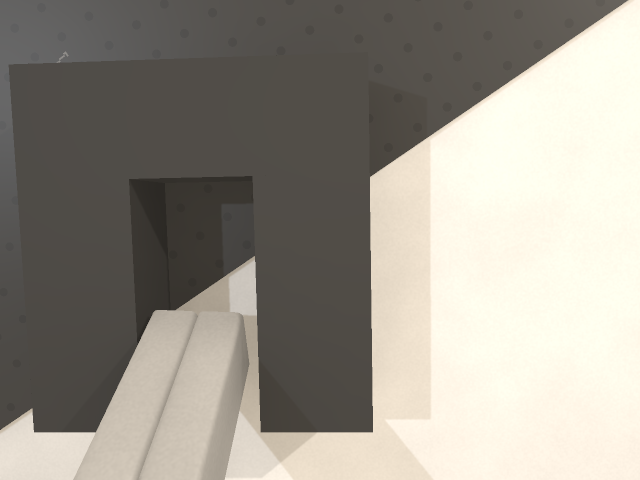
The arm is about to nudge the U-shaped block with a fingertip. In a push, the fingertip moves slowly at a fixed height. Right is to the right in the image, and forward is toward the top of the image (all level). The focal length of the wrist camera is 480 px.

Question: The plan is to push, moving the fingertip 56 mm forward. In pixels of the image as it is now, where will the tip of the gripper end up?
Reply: (198, 120)

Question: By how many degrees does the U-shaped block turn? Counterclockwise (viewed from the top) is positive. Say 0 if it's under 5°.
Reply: 0

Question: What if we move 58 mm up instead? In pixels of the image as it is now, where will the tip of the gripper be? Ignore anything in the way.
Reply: (86, 454)

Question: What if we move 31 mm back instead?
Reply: (205, 454)

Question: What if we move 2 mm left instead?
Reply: (194, 338)
